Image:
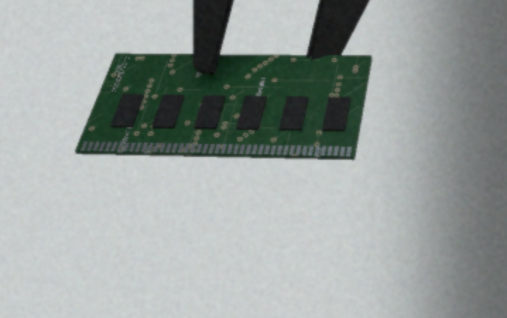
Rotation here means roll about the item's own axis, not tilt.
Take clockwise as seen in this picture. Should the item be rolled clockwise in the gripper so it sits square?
Yes
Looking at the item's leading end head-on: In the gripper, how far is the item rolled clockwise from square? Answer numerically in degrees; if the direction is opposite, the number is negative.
-20
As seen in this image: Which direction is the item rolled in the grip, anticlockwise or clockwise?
Anticlockwise
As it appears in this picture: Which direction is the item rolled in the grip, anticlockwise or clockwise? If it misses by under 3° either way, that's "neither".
Anticlockwise
